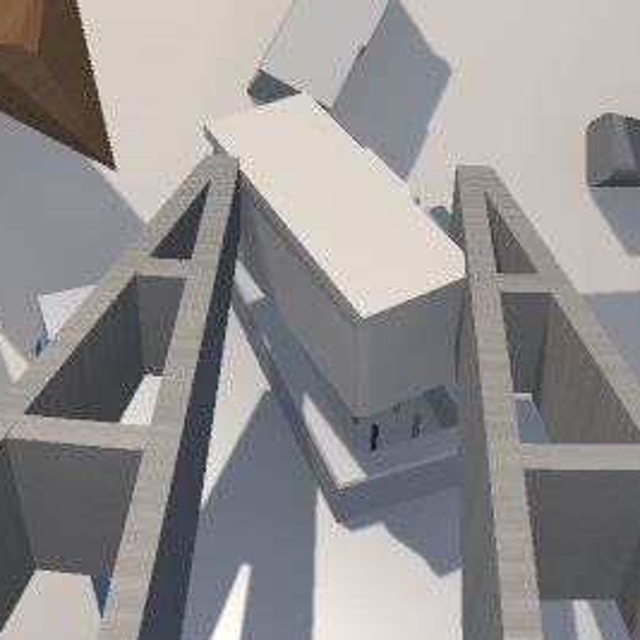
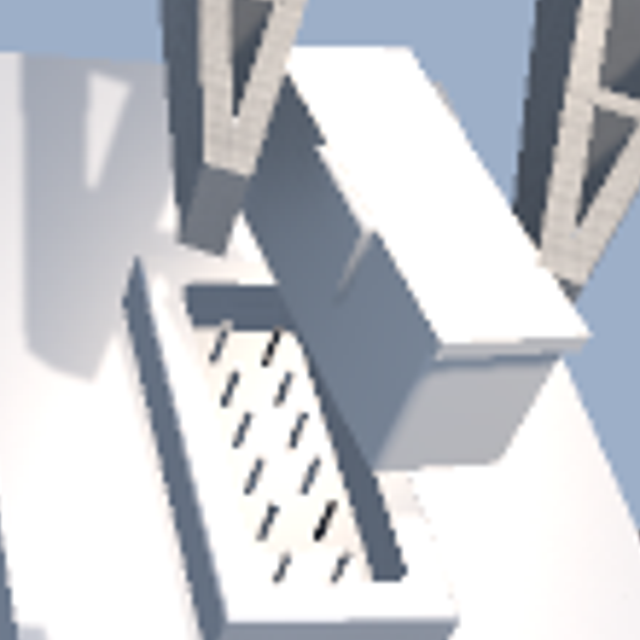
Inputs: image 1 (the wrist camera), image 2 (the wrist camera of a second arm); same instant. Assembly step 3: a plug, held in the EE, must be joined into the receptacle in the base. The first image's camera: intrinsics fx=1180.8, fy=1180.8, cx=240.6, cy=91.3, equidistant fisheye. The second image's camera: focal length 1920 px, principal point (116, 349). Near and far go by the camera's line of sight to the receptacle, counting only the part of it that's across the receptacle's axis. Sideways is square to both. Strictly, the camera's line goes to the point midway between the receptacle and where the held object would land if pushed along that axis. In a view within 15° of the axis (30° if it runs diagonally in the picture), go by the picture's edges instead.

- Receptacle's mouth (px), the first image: (353, 337)
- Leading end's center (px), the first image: (331, 300)
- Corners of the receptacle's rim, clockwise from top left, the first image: (255, 262), (350, 240), (466, 422), (356, 455)
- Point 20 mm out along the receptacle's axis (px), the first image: (359, 224)
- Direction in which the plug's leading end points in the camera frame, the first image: [0.05, 0.83, 0.56]
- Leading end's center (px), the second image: (359, 320)
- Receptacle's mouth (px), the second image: (288, 423)
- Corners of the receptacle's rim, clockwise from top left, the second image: (179, 281), (313, 286), (411, 582), (259, 583)
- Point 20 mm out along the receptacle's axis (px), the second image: (347, 282)
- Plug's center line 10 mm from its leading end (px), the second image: (393, 246)
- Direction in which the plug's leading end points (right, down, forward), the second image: [-0.24, 0.70, 0.68]
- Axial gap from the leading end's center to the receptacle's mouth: 11 mm
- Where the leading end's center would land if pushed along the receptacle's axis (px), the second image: (326, 398)
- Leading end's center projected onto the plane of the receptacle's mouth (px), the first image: (329, 363)
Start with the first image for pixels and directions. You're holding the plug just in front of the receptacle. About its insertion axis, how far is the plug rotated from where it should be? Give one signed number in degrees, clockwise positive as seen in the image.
-8°
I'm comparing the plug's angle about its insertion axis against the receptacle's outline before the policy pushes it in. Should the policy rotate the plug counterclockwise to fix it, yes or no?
No.
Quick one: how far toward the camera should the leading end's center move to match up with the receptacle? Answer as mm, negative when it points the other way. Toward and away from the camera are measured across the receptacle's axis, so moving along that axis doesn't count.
-5
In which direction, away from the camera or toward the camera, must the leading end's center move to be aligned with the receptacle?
Away
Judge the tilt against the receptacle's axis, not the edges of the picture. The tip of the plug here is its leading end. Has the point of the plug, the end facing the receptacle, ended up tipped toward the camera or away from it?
Away from it
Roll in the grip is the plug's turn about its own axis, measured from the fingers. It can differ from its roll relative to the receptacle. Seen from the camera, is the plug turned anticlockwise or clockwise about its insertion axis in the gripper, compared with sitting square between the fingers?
Anticlockwise
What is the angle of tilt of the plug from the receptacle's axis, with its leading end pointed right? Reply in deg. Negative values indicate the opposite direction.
+1
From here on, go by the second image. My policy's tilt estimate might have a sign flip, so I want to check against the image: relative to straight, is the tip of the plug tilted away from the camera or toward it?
The tip is tilted toward the camera.
